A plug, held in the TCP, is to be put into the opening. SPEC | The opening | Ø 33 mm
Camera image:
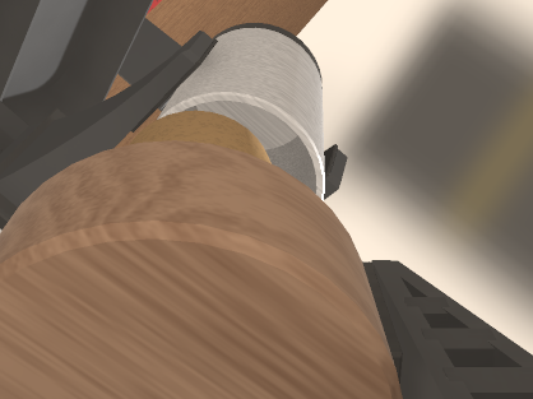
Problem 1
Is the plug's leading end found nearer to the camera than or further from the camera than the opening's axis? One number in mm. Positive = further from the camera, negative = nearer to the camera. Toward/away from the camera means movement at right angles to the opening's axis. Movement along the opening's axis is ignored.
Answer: -5
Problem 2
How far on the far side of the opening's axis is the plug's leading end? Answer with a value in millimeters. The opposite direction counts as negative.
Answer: -5
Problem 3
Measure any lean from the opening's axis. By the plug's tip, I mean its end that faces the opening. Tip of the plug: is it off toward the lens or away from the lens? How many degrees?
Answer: Away from the lens, 2.3°
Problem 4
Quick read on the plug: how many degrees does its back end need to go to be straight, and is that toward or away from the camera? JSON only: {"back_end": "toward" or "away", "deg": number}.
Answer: {"back_end": "away", "deg": 2.3}
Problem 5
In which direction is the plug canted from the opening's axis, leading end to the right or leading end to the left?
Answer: left
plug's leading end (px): x=196, y=181
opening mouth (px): x=229, y=181
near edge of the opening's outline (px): x=255, y=106
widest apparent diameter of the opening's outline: 173 px
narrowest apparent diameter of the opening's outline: 152 px
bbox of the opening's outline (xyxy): [145, 101, 316, 255]
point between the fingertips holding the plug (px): x=182, y=280
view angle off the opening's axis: 32.2°
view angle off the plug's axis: 31.4°
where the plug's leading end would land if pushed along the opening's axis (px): x=208, y=150
